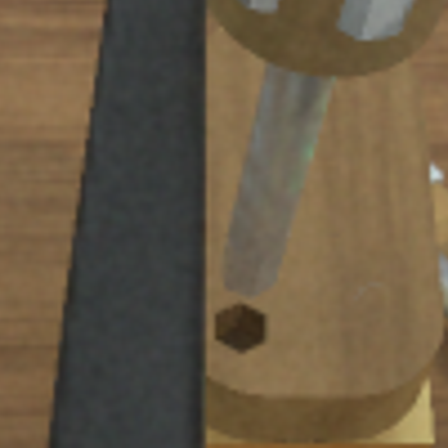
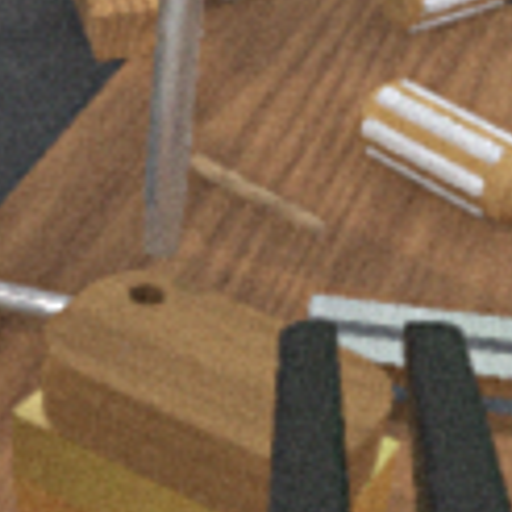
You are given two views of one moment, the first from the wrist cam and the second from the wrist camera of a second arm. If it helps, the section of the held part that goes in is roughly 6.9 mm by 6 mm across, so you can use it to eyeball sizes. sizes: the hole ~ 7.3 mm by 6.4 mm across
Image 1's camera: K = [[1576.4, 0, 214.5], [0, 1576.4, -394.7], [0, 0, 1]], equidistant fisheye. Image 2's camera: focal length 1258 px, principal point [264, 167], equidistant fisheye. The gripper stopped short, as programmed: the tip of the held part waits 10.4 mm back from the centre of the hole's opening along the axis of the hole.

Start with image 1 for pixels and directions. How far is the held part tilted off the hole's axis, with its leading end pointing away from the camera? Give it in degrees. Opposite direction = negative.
-1

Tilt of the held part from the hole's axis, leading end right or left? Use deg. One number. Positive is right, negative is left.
-3

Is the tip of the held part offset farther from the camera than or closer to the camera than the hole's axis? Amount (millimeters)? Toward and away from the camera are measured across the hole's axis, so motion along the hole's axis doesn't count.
Farther, 1.8 mm

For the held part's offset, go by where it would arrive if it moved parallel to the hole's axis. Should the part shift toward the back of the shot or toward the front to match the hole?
Toward the front
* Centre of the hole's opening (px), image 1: [241, 327]
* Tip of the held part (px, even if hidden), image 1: [247, 275]
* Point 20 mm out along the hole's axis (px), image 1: [252, 250]
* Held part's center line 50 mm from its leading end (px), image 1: [313, 20]
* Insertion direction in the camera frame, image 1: [-0.05, 0.79, 0.61]
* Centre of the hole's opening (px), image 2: [146, 295]
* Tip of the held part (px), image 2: [160, 249]
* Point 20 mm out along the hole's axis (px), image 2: [156, 197]
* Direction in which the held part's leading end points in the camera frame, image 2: [-0.11, 0.85, 0.52]
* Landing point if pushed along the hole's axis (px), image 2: [155, 299]
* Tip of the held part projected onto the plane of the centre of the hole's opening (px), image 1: [241, 314]
